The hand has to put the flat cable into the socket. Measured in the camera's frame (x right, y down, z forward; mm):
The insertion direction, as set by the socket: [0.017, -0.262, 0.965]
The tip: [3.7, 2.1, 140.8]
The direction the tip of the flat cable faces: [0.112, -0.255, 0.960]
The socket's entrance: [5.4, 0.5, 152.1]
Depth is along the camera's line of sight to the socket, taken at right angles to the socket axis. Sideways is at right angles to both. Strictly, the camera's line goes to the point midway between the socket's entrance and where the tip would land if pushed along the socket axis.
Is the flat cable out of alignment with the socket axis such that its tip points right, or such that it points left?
Right
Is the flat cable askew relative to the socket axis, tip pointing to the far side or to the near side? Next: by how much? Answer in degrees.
1° to the far side
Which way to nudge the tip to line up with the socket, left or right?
Right
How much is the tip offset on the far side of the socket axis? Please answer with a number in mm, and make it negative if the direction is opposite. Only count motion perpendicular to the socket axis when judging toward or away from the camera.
-1
